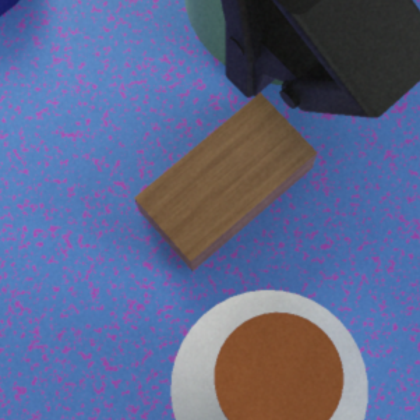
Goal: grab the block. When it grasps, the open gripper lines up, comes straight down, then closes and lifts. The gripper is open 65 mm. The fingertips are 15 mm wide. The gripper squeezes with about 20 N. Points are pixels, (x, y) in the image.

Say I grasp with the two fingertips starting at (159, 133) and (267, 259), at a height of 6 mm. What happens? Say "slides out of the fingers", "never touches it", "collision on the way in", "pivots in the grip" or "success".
success
